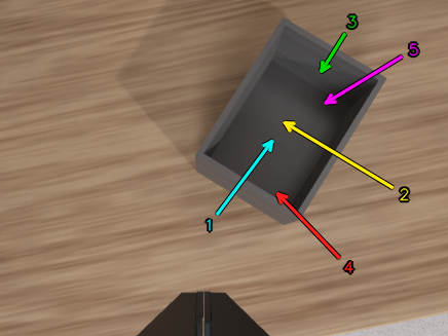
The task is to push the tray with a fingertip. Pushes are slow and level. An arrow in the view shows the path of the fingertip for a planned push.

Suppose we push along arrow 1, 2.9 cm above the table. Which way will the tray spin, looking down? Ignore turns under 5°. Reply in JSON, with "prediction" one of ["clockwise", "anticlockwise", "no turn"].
{"prediction": "no turn"}
